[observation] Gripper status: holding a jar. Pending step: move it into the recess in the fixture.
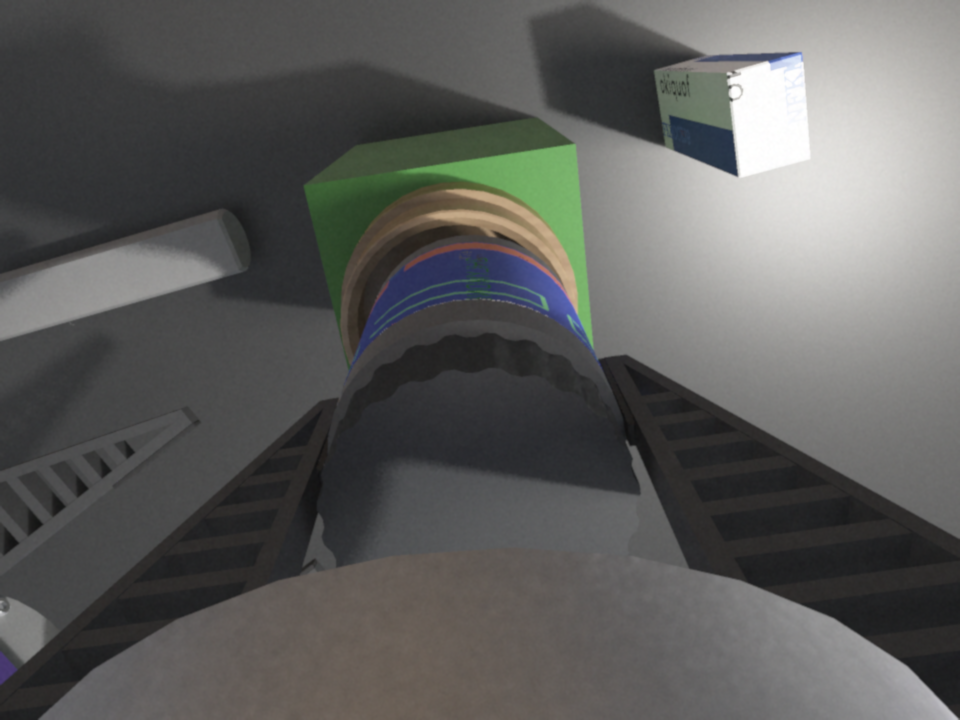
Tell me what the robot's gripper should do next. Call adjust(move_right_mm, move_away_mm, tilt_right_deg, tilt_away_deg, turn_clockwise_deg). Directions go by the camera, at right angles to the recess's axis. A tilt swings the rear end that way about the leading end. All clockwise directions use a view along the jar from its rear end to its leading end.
adjust(-2.9, -0.4, 0, 0, 0)
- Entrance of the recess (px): (459, 329)
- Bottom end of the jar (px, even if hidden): (472, 333)
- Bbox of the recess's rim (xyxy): [356, 226, 562, 420]
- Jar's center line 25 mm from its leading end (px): (474, 379)
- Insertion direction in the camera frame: [-0.02, -0.39, 0.92]
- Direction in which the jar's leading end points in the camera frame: [-0.02, -0.39, 0.92]
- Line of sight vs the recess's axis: 20.6°
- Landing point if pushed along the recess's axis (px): (472, 330)
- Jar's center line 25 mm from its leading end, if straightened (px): (474, 379)
